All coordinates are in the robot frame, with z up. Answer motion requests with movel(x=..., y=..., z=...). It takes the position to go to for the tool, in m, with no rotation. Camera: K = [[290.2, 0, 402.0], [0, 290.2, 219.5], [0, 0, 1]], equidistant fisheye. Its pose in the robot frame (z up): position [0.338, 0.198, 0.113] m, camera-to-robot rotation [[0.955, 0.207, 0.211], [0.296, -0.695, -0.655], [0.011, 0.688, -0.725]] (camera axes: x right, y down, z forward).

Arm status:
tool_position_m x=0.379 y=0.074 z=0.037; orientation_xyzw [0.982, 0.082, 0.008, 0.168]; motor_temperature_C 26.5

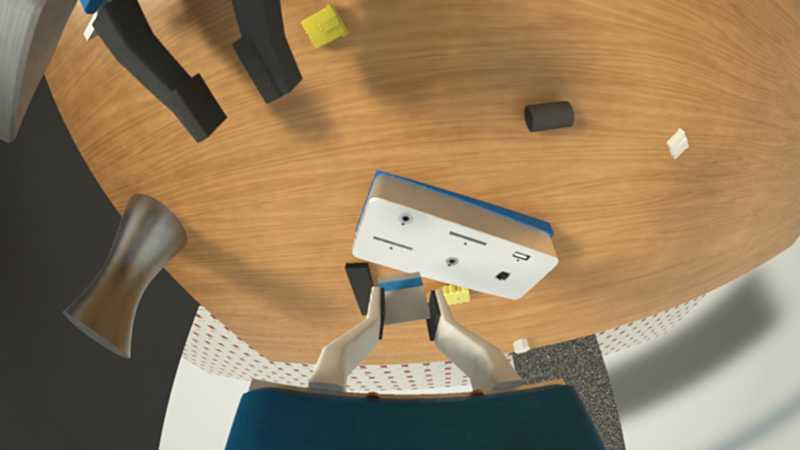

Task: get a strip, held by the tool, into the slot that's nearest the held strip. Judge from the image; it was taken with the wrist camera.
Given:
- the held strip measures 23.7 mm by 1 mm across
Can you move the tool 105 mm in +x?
movel(x=0.484, y=0.074, z=0.037)

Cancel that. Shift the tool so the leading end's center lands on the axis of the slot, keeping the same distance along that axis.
movel(x=0.373, y=0.074, z=0.036)
